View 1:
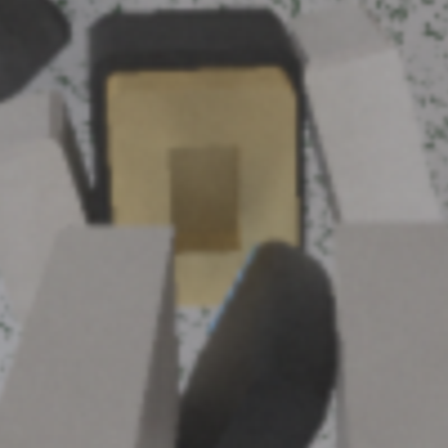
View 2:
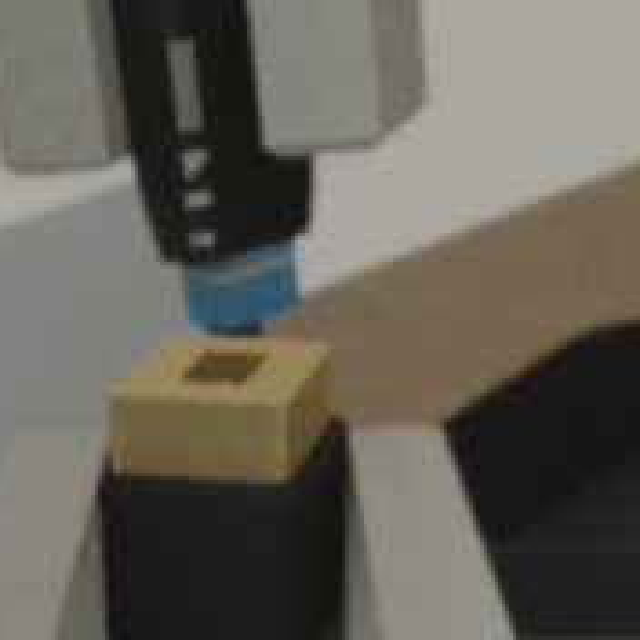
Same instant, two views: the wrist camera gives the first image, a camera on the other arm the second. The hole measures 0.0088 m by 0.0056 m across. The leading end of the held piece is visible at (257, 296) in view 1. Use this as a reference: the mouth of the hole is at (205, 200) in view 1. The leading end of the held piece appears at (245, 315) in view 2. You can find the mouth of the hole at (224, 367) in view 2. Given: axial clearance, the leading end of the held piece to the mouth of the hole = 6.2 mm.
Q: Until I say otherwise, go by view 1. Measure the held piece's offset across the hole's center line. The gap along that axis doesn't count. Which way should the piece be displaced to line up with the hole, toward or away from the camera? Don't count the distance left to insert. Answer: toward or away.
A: toward
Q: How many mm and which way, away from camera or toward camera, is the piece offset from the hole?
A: 7 mm away from the camera.
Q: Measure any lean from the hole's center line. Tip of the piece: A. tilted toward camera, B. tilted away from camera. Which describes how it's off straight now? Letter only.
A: B
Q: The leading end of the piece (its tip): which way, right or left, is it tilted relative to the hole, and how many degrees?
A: Right, 5°
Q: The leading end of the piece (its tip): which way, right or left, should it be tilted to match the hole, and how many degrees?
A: Left, 5°
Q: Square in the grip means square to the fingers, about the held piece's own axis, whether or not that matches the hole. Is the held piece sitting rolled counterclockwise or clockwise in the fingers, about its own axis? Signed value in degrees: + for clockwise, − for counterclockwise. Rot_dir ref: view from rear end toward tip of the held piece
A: +29
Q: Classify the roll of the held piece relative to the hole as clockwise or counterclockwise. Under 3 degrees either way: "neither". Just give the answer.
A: Clockwise
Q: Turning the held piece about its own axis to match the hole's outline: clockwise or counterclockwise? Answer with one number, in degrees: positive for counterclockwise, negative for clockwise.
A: +29
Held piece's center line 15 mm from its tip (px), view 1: (255, 363)
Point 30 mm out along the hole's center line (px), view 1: (231, 332)
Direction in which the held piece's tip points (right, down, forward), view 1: [-0.01, -0.39, 0.92]
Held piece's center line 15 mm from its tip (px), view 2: (222, 118)
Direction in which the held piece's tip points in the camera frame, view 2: [0.10, 0.93, 0.34]
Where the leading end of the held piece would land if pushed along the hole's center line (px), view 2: (247, 392)
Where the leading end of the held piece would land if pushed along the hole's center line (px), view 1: (251, 271)
